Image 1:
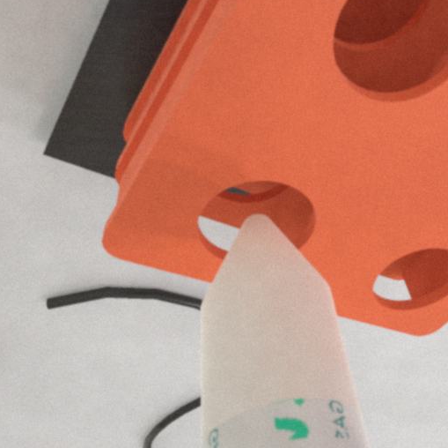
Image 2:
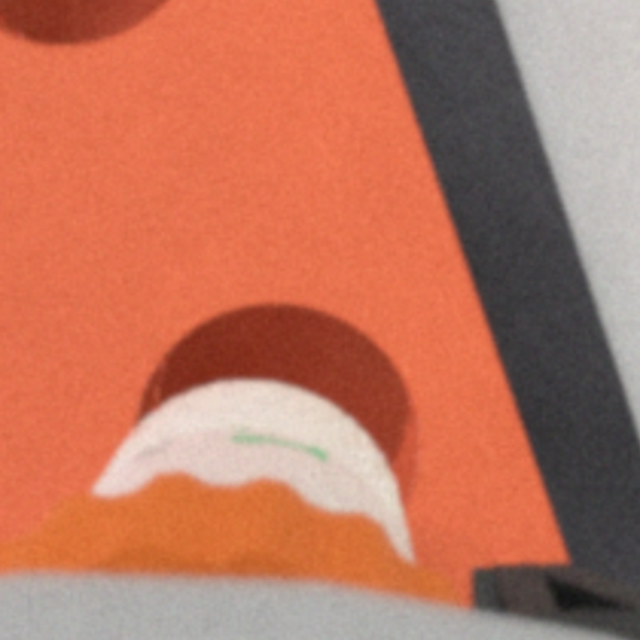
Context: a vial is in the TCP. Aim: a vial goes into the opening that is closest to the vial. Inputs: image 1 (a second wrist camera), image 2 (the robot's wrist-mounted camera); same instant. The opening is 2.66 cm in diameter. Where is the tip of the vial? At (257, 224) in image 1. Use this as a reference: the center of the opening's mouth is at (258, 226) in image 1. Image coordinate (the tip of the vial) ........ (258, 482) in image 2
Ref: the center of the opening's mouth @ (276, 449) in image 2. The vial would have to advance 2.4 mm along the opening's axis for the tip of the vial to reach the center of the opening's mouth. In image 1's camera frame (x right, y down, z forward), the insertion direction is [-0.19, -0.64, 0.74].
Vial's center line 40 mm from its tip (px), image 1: (279, 404)
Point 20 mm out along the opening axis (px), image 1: (267, 298)
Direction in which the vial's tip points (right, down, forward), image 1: [-0.19, -0.64, 0.74]
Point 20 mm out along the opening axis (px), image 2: (271, 490)
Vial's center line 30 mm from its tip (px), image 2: (245, 558)
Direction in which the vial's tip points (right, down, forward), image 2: [-0.01, -0.26, 0.97]
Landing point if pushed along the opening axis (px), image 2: (259, 477)
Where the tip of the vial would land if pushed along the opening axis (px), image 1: (256, 216)
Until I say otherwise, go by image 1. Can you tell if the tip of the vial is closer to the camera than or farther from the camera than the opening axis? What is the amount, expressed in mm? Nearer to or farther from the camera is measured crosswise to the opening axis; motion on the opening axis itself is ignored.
Closer, 3 mm
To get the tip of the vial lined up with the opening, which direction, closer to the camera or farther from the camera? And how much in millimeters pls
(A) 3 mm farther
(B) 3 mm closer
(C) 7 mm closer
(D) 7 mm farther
A
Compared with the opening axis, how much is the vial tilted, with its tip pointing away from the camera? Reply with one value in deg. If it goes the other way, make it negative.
0.0
